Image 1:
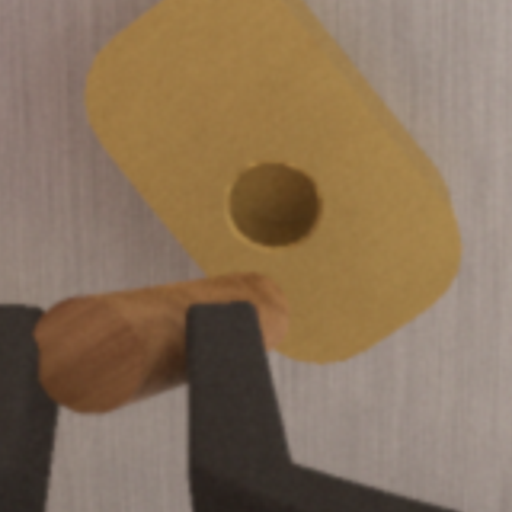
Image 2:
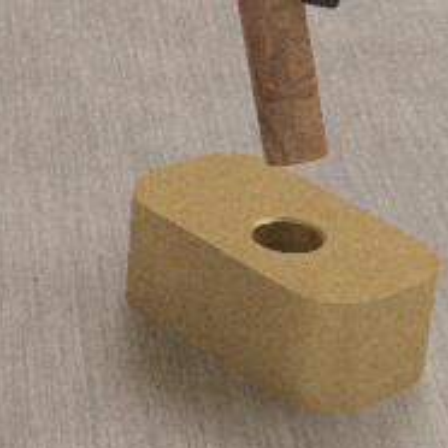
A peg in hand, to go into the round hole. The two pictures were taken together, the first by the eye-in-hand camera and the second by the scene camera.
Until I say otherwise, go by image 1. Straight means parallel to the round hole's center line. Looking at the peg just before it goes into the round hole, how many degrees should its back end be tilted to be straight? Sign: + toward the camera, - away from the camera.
-11°
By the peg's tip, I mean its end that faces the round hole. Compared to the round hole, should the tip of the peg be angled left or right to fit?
Left.
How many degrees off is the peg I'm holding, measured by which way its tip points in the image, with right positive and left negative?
17°
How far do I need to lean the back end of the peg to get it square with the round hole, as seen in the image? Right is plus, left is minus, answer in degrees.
17°
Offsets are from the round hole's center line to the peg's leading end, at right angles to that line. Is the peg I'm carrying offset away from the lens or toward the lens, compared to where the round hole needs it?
It's offset away from the lens.
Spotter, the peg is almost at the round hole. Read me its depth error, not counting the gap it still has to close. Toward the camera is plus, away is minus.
-10 mm
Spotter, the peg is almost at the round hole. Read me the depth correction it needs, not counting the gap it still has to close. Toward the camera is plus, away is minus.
+10 mm
